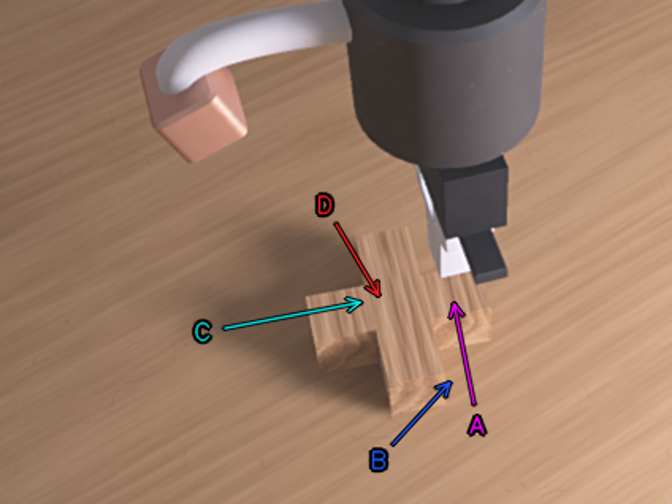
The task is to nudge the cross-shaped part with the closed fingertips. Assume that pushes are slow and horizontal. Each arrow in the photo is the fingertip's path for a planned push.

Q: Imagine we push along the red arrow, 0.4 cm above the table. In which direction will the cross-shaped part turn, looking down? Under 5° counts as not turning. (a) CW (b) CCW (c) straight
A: c
